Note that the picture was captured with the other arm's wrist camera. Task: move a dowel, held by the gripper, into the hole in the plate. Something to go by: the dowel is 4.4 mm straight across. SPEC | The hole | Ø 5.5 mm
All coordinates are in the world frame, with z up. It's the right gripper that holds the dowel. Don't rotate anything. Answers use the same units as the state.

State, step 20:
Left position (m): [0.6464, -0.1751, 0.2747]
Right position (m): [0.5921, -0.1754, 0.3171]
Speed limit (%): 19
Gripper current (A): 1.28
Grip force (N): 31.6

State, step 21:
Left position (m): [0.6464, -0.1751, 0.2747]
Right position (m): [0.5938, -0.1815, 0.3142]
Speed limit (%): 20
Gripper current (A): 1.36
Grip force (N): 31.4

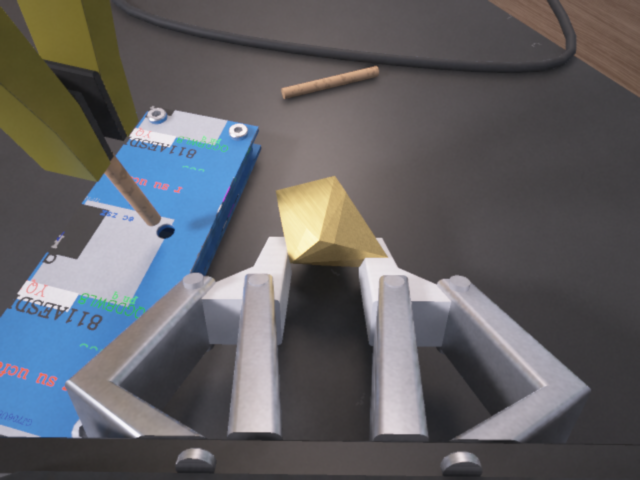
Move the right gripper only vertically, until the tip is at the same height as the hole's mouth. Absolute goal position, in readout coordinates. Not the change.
[0.5938, -0.1815, 0.3067]

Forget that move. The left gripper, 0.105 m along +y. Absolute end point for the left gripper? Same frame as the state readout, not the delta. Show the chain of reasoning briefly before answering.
Now at [0.6464, -0.1751, 0.2747]
Move by [0.0000, 0.1050, 0.0000]
x: 0.6464 + 0.0000 = 0.6464
y: -0.1751 + 0.1050 = -0.0701
z: 0.2747 + 0.0000 = 0.2747
Answer: [0.6464, -0.0701, 0.2747]

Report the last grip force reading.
31.4 N
